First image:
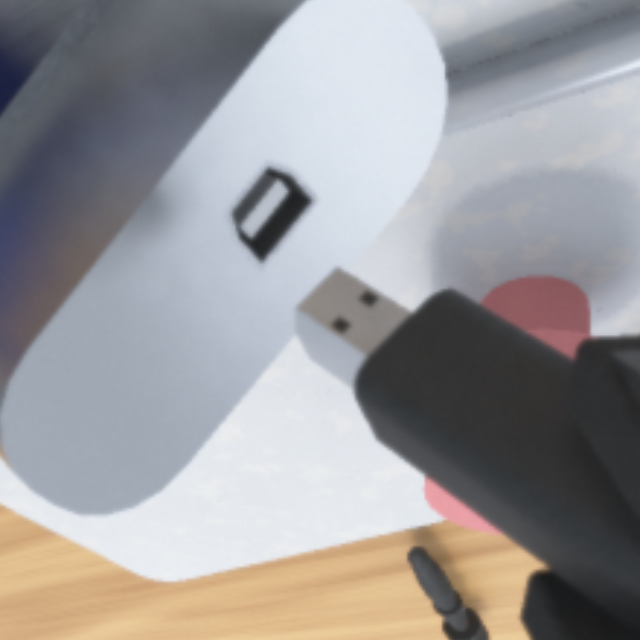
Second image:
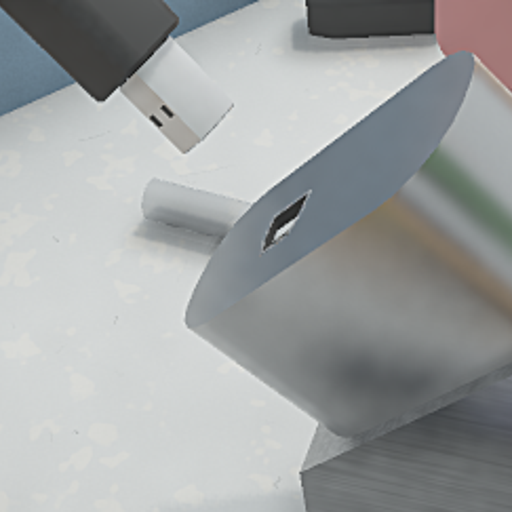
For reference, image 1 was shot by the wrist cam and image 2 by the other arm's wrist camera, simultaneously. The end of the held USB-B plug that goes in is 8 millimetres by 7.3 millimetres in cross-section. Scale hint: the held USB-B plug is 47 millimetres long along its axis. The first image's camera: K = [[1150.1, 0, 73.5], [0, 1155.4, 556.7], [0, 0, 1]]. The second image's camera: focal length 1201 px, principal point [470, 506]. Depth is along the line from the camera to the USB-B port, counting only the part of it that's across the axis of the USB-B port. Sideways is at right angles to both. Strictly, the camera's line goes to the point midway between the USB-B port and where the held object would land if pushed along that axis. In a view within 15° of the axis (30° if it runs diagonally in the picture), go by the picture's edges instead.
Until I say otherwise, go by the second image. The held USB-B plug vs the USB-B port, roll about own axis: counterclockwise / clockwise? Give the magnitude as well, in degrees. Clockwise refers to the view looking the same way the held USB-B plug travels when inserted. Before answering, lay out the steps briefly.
Across its tip, its midline runs from [193, 148] to [221, 115]
Matched to the USB-B port, that would run from [195, 146] to [219, 116]
So it's rolled about 9° clockwise
=> clockwise, 9°
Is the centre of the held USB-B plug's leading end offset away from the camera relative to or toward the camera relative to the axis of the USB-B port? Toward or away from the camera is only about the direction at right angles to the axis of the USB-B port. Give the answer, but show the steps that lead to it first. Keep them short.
The second image: tip at [207, 131], USB-B port at [282, 224]
The first image: tip at [325, 308], USB-B port at [268, 211]
Let g be the gap along the axis, d the offset away from the second image's camera, and s the offset downward in the second image
s ≈ -3.4 mm
In the second image it looks 15.5 mm out along the axis: 0.97 g + 0.26 d = 15.5
In the first image it looks 5.4 mm across the axis (down is positive): -0.53 d - 0.84 s = 5.4
Solving: g = 17.3 mm, d = -4.8 mm
=> toward
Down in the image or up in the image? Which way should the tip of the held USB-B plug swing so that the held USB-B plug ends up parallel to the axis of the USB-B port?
up
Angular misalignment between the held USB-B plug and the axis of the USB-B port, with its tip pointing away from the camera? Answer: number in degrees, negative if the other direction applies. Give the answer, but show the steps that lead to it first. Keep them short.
If it were straight, the held USB-B plug would be seen about 80° from end-on
It's seen about 85° from end-on
Its back end leans 85 - 80 = 5° away from the camera, so its tip points toward the camera
=> -5
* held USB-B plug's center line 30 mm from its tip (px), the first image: [566, 468]
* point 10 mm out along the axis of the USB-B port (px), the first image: [323, 241]
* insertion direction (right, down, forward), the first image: [-0.45, -0.52, 0.73]
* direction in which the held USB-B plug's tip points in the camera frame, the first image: [-0.53, -0.58, 0.63]
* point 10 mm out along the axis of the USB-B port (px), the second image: [229, 180]
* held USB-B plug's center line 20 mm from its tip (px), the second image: [93, 15]
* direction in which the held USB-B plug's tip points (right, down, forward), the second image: [0.65, 0.62, 0.43]
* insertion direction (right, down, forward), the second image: [0.70, 0.51, 0.50]
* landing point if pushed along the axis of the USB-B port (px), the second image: [304, 211]
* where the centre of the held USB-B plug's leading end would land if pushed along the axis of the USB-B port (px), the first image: [230, 250]
